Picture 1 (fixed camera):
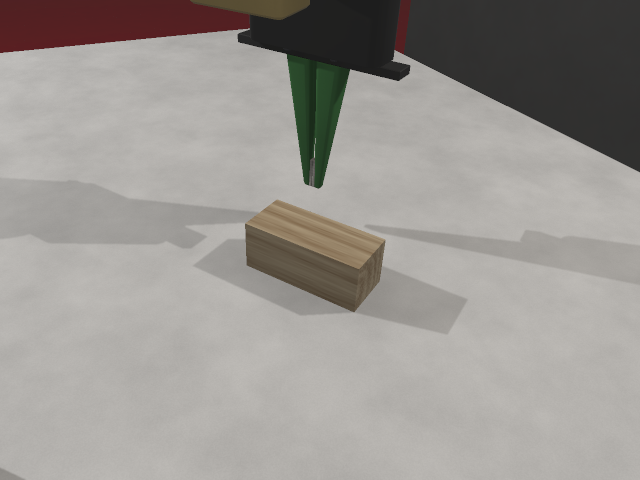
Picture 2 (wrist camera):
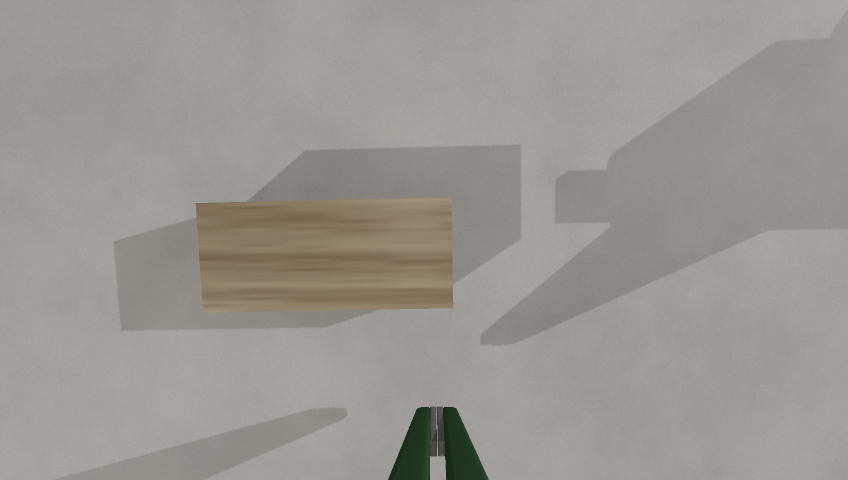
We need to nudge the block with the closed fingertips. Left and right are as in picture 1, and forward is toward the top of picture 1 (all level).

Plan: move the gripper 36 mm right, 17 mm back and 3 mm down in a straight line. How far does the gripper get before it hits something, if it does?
All the way
